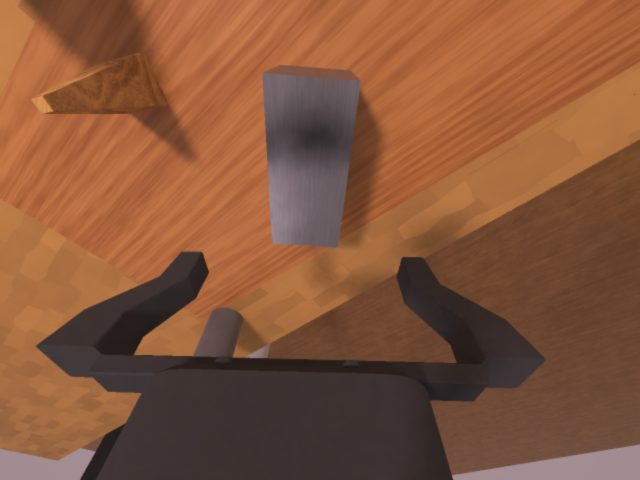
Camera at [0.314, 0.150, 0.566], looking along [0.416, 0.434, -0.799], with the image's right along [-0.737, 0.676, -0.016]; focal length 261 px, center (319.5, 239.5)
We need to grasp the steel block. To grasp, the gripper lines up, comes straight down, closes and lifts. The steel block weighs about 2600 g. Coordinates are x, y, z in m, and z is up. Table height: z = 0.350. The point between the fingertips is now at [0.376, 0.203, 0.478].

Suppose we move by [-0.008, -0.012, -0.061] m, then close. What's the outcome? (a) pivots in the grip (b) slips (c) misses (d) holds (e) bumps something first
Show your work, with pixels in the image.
Open fingertips: [232, 179] and [377, 182]
Their height above the table: 0.068 m
Way in: clear.
Between the pads: nothing. They close 0.004 m short of it.
Answer: c

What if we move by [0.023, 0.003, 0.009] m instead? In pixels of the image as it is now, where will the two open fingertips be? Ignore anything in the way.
[176, 303] and [364, 308]

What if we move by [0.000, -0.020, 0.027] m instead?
[127, 282] and [384, 289]
